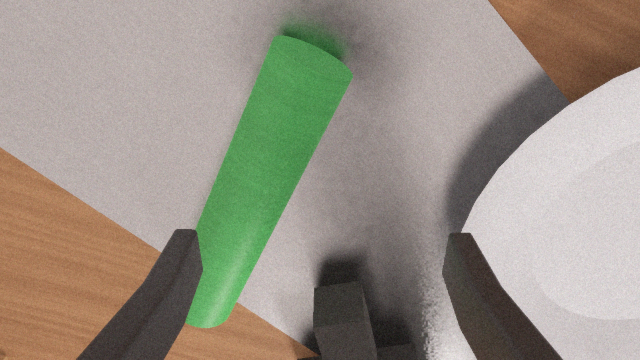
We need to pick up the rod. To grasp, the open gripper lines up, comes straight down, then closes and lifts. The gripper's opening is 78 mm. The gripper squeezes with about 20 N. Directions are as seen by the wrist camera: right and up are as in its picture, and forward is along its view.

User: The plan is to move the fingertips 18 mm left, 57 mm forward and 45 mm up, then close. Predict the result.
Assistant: It slips out of the fingers as they lift.

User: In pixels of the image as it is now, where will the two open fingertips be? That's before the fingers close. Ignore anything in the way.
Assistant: (192, 129) and (368, 131)

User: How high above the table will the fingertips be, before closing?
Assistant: 26 mm

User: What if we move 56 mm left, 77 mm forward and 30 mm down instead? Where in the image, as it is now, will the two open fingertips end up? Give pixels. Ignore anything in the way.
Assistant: (126, 288) and (286, 290)

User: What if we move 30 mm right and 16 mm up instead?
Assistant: (294, 200) and (539, 203)

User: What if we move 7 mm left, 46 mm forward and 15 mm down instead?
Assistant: (211, 269) and (397, 271)

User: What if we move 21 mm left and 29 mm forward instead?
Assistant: (164, 240) and (368, 242)

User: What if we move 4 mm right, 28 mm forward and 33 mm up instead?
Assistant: (228, 153) and (434, 156)

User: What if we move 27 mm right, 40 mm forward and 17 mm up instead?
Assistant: (292, 193) and (484, 195)

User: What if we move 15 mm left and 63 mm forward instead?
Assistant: (203, 230) and (374, 232)

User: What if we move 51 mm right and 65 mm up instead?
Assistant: (358, 47) and (604, 49)
